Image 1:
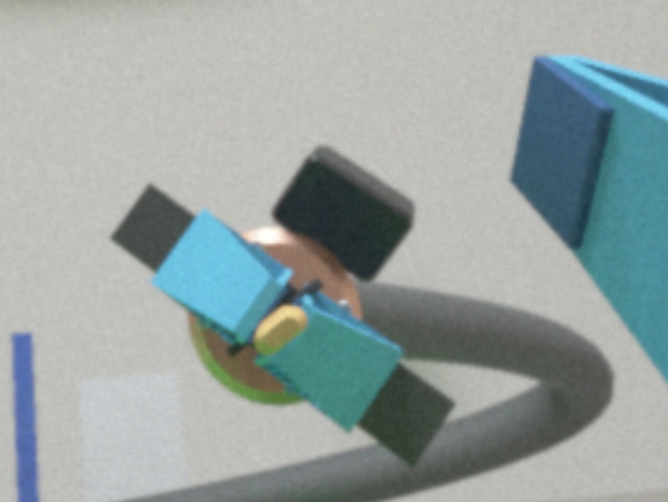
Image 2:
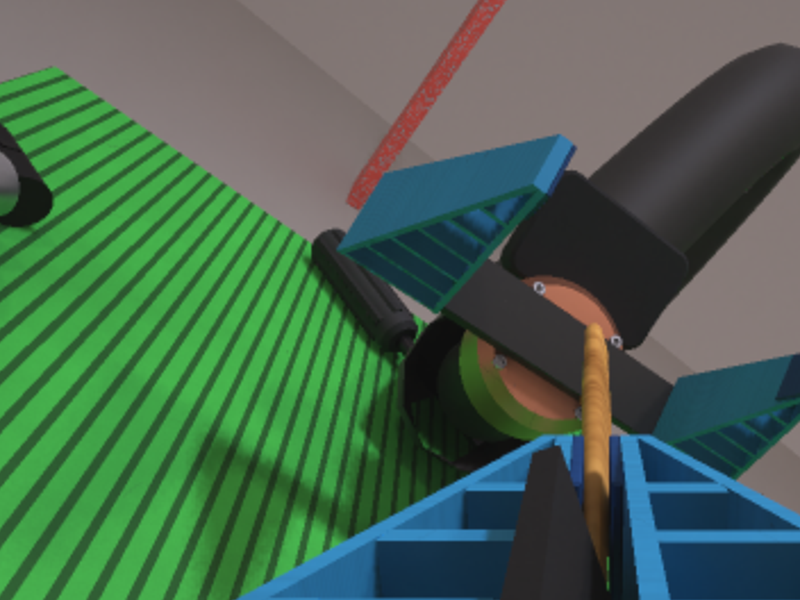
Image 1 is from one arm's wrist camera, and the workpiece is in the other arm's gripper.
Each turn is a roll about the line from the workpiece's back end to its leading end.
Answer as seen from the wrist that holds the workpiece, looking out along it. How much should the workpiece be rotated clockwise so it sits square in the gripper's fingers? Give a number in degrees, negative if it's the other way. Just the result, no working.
17
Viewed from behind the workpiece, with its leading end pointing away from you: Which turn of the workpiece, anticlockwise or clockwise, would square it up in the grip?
clockwise
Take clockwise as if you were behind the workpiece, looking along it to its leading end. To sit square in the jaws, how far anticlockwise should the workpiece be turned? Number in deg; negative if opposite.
-17
